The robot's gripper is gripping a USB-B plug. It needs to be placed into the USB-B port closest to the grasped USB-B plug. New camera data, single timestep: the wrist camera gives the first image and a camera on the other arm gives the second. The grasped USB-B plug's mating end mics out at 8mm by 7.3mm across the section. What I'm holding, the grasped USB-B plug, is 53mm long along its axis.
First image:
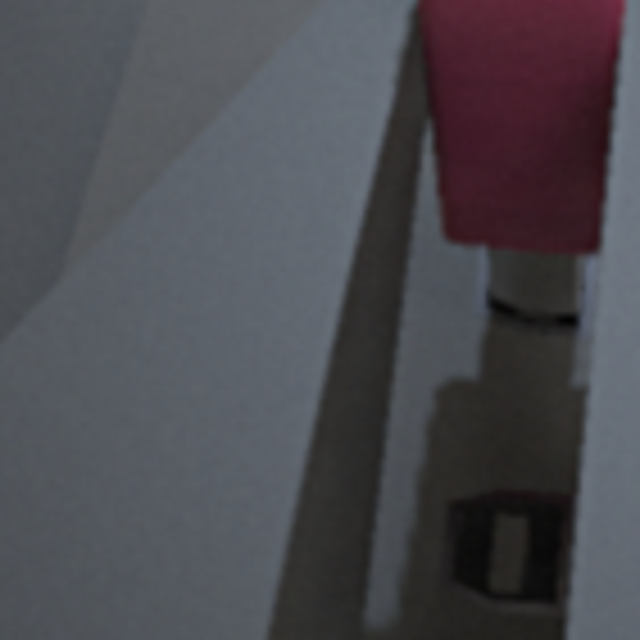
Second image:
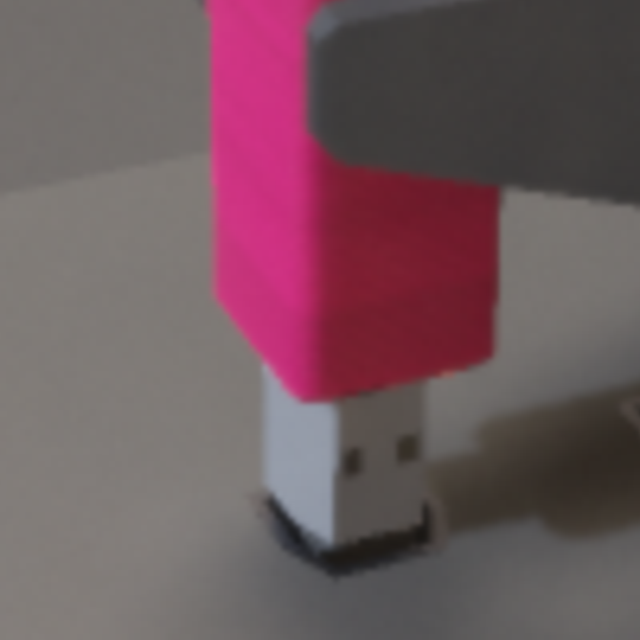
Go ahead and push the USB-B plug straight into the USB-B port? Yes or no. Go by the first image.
Yes. It's lined up and straight, so guide it straight in.
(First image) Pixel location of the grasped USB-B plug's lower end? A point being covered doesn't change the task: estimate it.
(538, 271)
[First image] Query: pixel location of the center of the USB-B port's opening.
(536, 280)
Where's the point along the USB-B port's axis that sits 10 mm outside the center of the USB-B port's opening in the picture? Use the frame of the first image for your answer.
(533, 213)
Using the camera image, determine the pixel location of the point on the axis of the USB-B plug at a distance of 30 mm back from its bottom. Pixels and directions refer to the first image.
(530, 39)
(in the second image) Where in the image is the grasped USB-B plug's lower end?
(353, 503)
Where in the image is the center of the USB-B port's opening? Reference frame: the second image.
(357, 519)
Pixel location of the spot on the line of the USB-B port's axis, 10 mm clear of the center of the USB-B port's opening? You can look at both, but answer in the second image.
(359, 376)
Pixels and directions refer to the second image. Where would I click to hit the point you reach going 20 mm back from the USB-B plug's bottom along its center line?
(355, 207)
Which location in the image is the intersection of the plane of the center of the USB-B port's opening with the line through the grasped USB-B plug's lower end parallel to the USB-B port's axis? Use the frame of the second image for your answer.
(353, 518)
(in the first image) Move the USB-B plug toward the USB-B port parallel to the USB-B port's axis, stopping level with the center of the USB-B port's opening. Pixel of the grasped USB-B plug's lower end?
(538, 278)
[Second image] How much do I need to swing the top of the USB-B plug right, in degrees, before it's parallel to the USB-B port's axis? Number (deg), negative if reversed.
0
